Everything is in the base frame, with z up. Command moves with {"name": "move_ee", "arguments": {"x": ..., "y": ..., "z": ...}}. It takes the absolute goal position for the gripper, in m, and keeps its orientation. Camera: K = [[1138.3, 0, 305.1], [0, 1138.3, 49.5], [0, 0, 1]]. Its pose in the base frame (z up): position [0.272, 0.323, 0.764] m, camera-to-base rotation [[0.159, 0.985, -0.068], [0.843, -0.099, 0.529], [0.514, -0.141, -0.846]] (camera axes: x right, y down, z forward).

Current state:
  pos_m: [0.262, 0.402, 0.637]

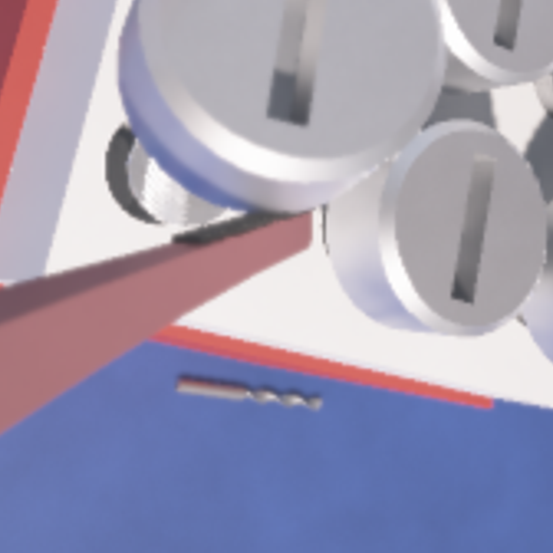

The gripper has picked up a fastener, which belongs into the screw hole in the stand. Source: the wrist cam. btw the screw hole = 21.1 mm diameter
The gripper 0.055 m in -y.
{"name": "move_ee", "arguments": {"x": 0.262, "y": 0.347, "z": 0.637}}
